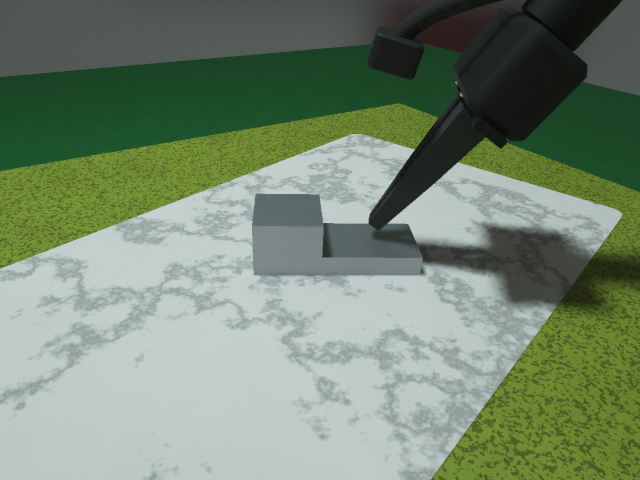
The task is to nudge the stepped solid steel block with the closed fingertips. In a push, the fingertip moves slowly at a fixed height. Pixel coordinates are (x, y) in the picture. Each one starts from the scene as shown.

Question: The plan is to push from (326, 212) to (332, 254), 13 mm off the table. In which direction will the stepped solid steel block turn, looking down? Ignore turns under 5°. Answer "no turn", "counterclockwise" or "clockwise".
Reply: clockwise

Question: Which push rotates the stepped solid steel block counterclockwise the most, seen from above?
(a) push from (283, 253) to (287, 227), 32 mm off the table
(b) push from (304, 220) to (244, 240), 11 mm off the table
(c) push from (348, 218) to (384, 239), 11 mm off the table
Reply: (b)

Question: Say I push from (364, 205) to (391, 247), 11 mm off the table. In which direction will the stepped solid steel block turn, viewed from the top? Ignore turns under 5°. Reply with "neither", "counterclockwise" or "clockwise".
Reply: clockwise

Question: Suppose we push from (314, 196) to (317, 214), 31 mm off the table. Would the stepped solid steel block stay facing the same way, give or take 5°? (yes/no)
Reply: yes

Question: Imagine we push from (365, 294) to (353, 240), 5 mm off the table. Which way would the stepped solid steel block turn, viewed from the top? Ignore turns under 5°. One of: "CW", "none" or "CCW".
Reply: CCW

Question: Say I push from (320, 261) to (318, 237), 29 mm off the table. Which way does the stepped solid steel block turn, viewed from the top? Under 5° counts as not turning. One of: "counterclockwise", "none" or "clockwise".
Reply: none
